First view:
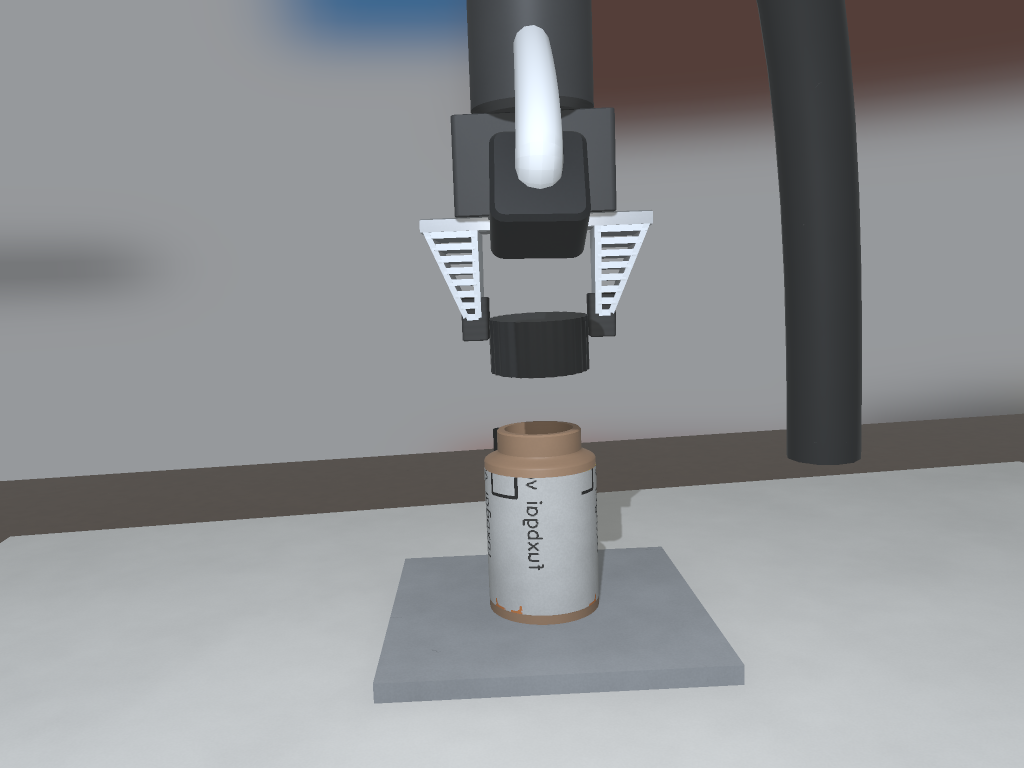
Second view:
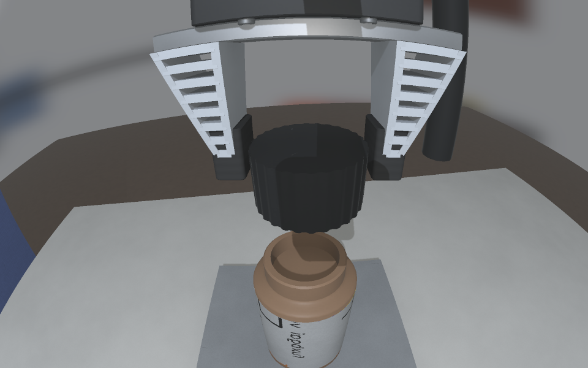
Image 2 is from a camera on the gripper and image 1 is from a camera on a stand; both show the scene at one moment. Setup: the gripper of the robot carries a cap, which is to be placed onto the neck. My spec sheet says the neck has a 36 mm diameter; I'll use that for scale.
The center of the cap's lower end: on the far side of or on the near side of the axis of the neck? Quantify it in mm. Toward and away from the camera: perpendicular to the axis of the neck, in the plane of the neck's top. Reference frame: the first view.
far side, 8.4 mm
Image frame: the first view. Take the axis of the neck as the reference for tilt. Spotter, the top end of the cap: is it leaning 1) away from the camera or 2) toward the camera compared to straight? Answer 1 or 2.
2
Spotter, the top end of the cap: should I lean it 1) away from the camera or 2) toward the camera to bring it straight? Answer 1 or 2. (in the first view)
1
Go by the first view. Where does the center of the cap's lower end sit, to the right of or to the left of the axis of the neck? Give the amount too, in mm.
right, 1.5 mm
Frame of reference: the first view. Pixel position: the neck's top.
(538, 427)
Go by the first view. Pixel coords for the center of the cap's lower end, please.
(540, 369)
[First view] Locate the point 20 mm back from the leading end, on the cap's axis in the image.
(538, 323)
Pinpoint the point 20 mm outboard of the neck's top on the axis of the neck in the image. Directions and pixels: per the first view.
(537, 381)
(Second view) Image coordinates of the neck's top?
(305, 255)
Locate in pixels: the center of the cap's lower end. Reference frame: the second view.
(308, 196)
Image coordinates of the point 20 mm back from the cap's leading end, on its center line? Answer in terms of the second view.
(308, 151)
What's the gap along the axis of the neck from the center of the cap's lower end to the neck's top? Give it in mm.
24.1 mm
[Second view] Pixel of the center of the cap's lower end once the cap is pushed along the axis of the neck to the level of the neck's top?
(308, 241)
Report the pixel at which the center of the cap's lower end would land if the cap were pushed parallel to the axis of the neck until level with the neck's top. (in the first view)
(542, 424)
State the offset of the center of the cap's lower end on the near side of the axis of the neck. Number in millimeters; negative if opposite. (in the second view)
-8.4
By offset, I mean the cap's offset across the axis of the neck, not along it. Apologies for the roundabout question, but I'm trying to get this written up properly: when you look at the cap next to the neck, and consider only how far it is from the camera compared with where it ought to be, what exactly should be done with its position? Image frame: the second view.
Move it closer to the camera
